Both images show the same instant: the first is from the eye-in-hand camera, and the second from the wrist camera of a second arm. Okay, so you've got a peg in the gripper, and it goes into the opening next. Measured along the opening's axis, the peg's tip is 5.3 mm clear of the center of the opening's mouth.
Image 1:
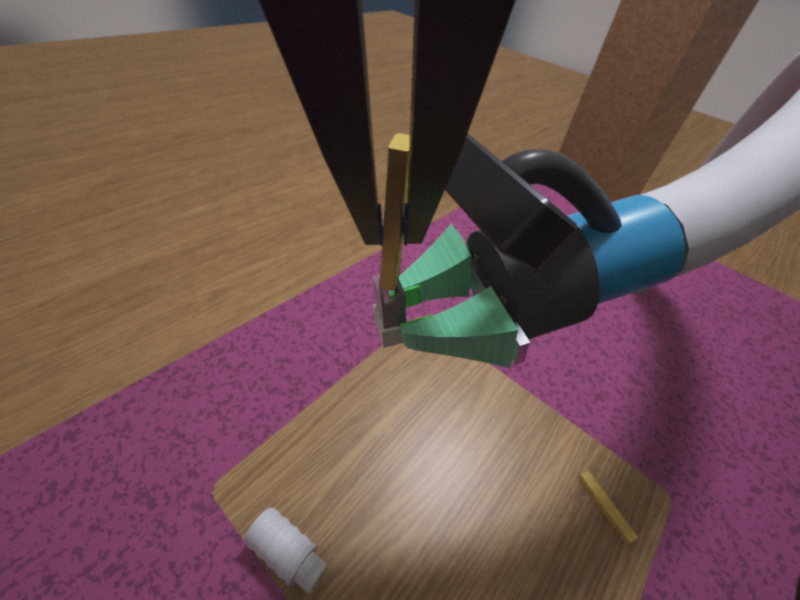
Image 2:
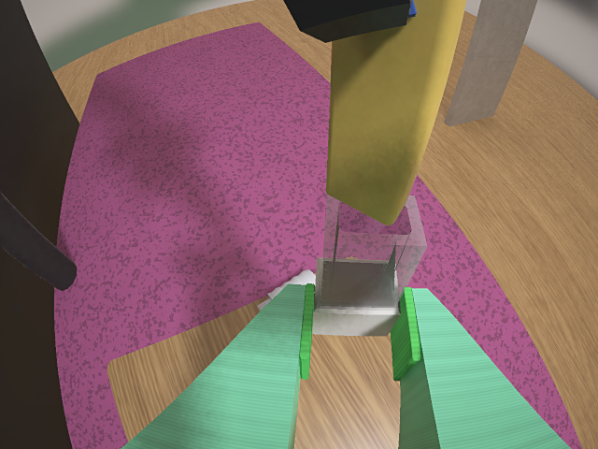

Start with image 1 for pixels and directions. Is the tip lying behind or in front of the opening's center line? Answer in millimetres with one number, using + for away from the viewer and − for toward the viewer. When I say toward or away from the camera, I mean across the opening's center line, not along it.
-2.1

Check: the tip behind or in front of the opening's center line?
In front

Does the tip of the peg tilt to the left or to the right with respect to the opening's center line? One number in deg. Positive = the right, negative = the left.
-6

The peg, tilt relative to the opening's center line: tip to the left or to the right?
Left

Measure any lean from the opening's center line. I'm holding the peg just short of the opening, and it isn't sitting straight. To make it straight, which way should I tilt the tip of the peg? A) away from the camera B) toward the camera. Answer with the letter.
A

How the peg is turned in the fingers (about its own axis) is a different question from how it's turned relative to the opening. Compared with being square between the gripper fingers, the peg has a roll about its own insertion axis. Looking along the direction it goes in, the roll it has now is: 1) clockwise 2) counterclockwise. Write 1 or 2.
1

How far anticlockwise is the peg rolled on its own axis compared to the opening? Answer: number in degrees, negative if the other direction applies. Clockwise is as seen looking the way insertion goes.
-31

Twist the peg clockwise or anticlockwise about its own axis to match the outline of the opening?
Anticlockwise
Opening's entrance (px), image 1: x=388, y=285
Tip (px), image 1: x=389, y=280
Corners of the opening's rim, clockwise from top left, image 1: x=377, y=278, x=392, y=274, x=399, y=292, x=384, y=296
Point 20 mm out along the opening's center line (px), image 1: x=386, y=256
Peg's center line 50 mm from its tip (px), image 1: x=397, y=191
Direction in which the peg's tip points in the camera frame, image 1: [-0.07, 0.69, 0.72]
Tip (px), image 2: x=366, y=194
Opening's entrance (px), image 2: x=374, y=216
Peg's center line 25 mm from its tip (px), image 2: x=393, y=47
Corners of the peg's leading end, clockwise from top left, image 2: x=345, y=166, x=409, y=197, x=390, y=228, x=322, y=192
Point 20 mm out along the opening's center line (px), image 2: x=395, y=114
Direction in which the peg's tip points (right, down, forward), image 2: [0.03, 0.57, 0.82]
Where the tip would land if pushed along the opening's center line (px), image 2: x=362, y=216
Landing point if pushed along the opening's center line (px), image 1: x=390, y=288
